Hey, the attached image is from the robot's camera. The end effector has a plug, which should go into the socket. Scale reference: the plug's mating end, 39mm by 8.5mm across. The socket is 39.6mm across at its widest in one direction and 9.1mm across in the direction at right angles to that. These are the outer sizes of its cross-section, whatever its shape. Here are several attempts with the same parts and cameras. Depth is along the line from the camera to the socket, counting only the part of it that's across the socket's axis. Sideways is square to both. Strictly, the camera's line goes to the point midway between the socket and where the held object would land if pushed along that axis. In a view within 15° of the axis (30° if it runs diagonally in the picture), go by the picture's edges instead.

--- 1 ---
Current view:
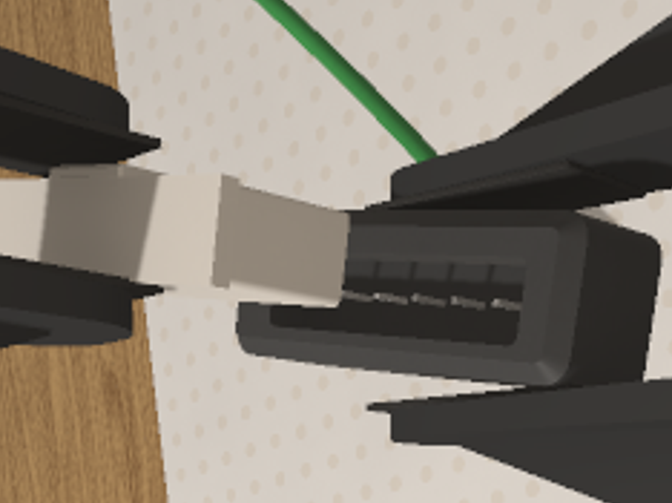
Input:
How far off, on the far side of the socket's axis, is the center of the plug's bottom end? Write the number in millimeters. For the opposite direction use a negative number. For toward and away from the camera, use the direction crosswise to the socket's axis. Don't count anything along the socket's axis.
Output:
-0.1

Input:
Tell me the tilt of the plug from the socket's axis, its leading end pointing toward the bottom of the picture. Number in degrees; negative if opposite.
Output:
0.0

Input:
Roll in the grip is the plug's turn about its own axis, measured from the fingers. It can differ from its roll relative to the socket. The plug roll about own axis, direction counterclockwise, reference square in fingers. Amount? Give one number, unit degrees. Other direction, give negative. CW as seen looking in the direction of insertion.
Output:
-10.2

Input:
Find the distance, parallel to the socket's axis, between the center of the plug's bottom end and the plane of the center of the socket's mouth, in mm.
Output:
25.5 mm

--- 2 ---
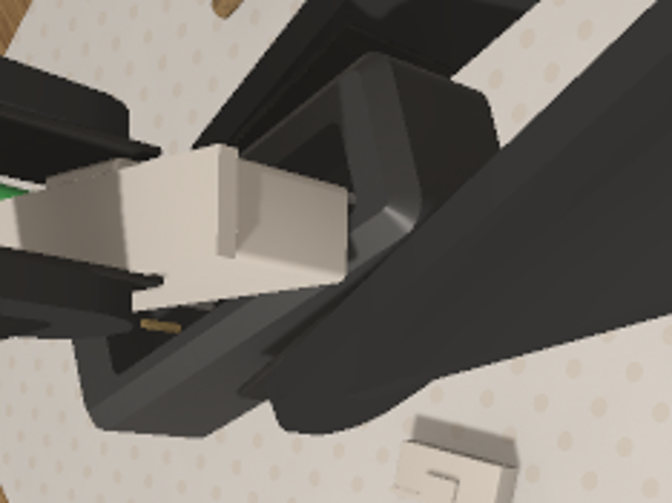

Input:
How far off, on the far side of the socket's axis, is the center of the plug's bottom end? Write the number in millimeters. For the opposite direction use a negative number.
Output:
0.3

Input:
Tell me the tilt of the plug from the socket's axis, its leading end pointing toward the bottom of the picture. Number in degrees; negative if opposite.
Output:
0.0

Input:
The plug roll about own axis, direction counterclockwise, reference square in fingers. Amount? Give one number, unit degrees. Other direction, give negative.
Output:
-2.8

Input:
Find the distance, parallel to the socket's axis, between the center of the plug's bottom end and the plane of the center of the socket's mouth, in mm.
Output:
0.1 mm

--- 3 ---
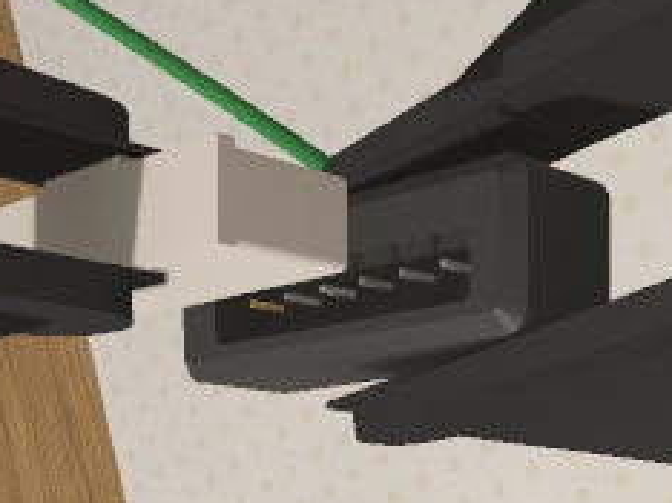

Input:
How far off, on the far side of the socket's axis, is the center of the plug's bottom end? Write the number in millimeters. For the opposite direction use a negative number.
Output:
0.0

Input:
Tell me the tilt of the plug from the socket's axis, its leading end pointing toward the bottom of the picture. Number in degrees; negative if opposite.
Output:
0.0

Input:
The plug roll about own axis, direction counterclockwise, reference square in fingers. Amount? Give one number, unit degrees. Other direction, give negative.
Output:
0.0

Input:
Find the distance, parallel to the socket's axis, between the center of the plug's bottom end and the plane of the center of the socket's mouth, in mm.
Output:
16.6 mm

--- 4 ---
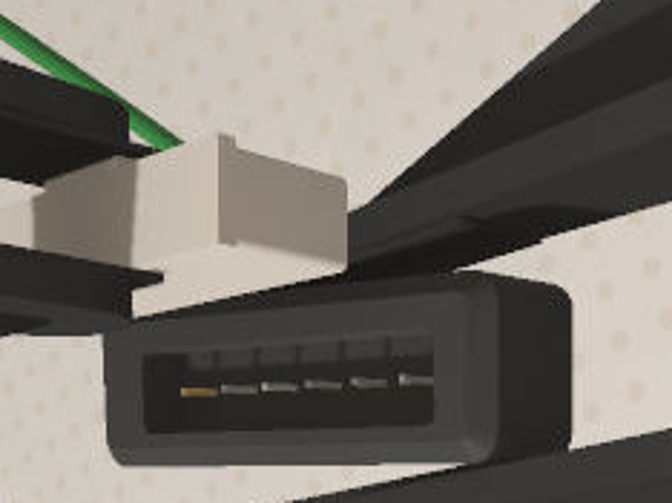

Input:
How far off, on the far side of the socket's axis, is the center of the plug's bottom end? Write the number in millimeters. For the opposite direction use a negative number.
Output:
6.2

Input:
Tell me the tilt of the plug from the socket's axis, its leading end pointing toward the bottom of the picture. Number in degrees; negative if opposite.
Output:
2.7

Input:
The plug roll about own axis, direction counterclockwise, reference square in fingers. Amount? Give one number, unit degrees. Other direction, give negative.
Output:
0.0

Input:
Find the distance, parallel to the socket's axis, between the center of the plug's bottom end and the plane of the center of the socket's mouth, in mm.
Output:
4.1 mm

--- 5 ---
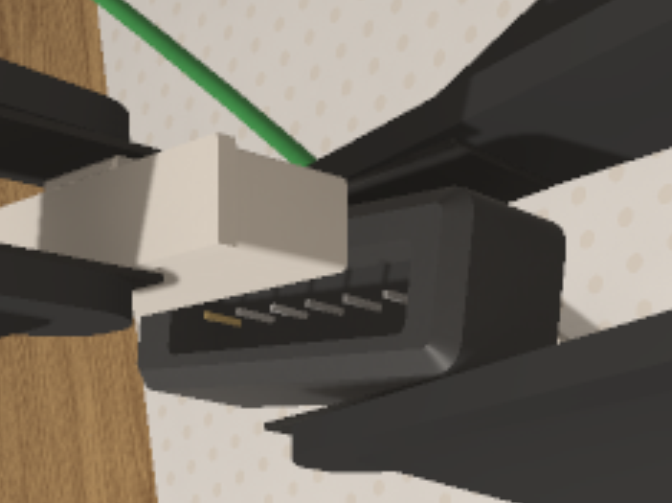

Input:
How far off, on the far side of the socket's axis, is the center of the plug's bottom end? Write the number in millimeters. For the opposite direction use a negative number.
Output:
-0.8

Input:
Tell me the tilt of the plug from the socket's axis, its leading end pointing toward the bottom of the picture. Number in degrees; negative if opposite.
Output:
-3.1

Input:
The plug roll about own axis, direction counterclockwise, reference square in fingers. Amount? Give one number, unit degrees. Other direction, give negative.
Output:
0.0

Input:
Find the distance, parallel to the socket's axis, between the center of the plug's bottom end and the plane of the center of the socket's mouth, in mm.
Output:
9.9 mm

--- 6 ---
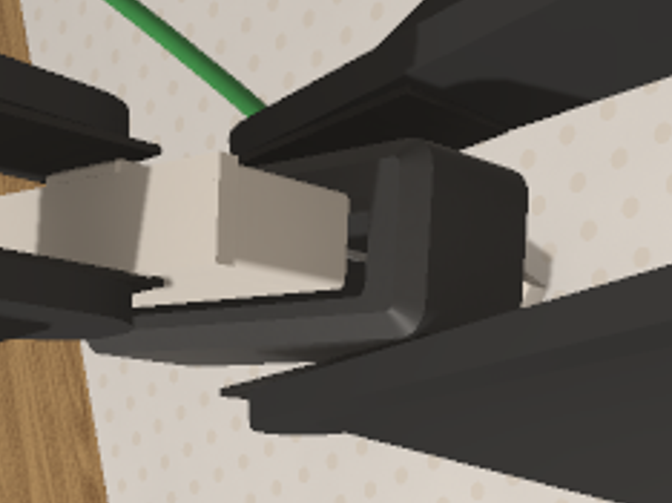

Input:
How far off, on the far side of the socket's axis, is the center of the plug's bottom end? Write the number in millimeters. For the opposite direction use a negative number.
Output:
0.2

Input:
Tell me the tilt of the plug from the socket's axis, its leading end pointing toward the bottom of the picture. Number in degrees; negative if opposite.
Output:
-0.1

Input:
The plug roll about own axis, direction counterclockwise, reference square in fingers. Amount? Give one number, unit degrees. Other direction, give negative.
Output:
-4.6

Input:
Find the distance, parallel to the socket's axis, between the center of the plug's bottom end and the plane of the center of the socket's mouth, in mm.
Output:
1.9 mm

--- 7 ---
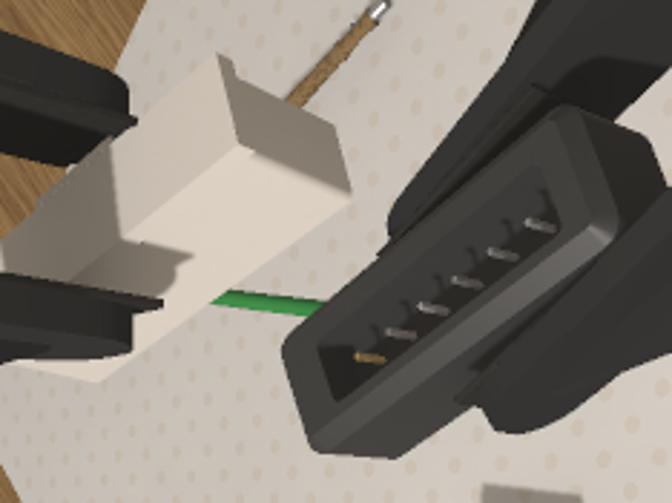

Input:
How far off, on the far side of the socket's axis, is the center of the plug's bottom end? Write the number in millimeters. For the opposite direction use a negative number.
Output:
-2.0

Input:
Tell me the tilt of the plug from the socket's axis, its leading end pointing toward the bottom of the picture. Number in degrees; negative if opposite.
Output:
5.3

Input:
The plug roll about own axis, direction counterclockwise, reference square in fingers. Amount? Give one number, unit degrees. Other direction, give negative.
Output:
20.9

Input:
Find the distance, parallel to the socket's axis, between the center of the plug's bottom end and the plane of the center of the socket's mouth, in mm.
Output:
35.2 mm

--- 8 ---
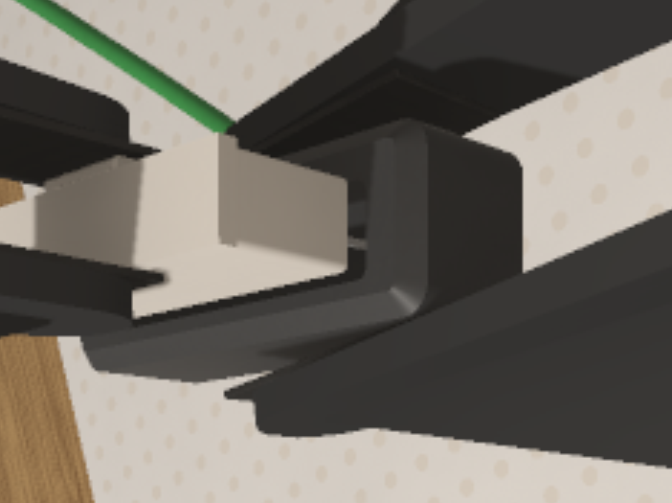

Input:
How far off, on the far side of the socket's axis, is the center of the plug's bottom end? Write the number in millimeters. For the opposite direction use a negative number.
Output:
0.0

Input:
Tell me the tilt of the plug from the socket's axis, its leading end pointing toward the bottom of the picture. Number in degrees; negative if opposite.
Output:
0.2

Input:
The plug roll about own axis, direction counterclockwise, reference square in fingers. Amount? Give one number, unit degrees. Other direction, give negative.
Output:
0.0

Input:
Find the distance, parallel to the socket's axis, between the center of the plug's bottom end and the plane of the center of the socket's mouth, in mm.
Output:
1.8 mm
